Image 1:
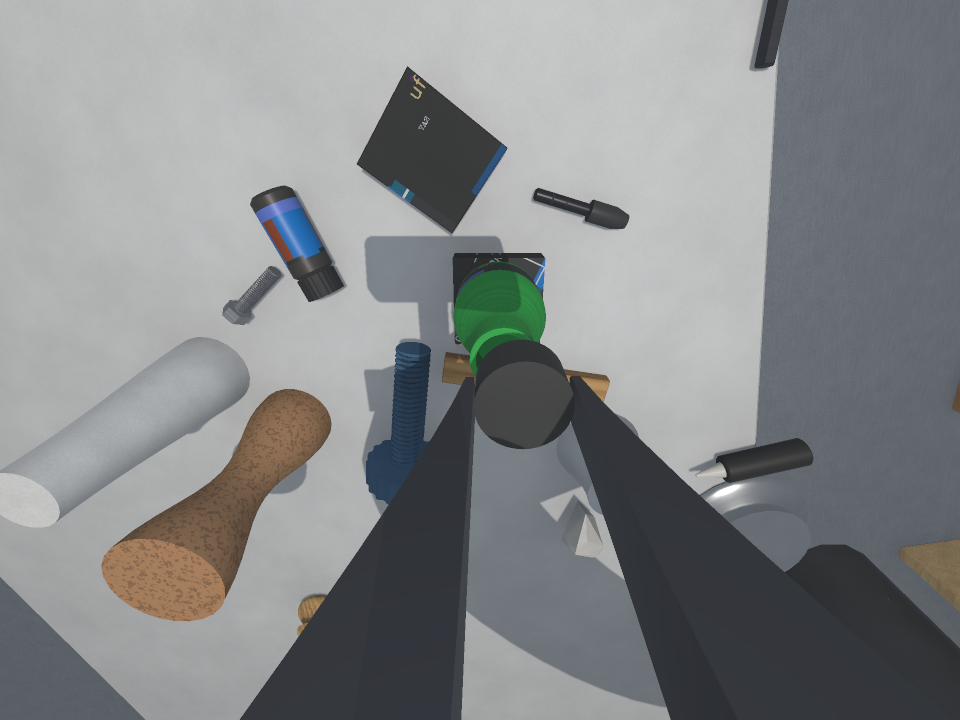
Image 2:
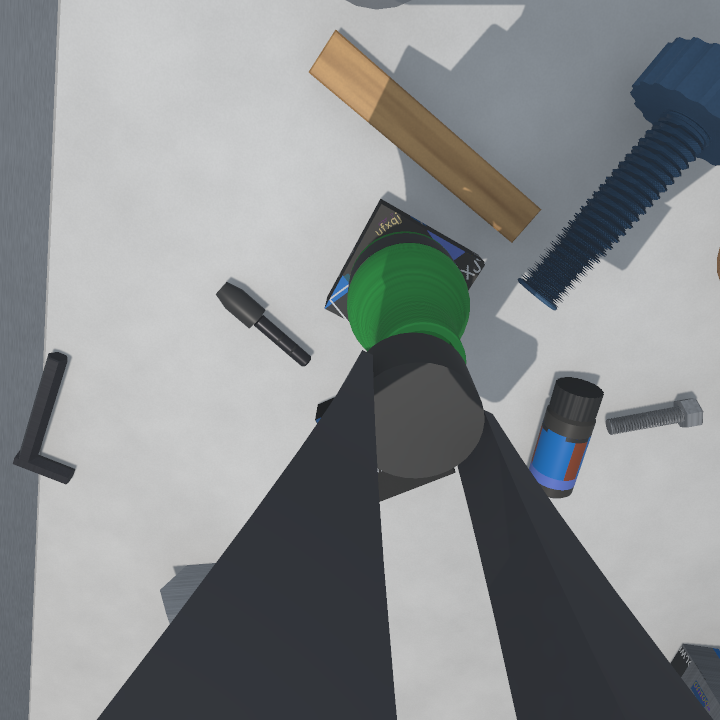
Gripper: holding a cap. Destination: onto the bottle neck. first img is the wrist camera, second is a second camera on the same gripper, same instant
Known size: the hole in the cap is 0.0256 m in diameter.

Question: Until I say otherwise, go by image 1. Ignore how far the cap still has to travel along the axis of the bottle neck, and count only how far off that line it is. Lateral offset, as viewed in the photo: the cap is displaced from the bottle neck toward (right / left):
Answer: Right

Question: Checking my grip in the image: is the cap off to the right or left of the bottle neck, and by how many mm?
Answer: Right, 4.6 mm

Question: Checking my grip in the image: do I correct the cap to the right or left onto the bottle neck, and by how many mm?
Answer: Left, 4.6 mm
